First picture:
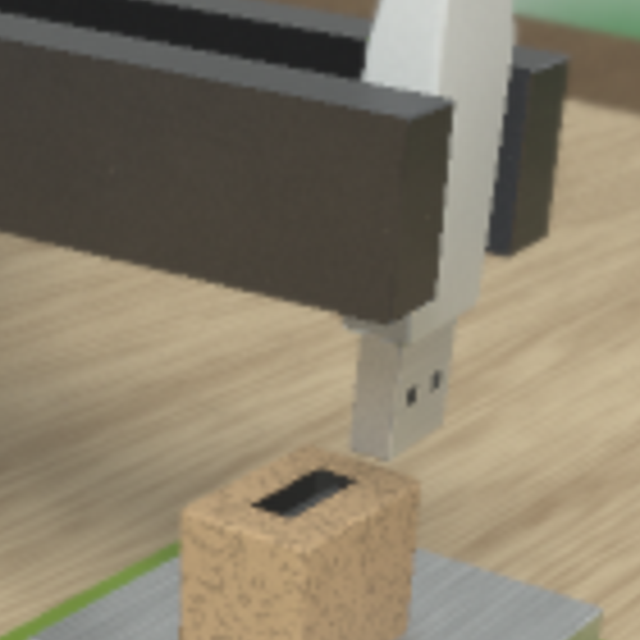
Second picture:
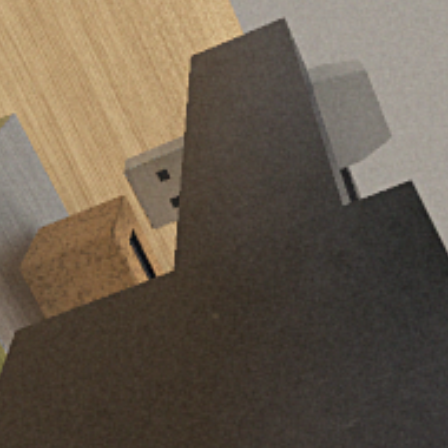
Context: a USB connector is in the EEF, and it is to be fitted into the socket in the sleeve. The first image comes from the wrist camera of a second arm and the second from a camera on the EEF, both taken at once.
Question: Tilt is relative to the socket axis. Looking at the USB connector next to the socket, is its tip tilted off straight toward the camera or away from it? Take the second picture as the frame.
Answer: Its tip is tilted off toward the camera.

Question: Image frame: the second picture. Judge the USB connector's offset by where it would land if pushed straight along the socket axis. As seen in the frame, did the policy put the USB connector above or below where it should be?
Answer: Above
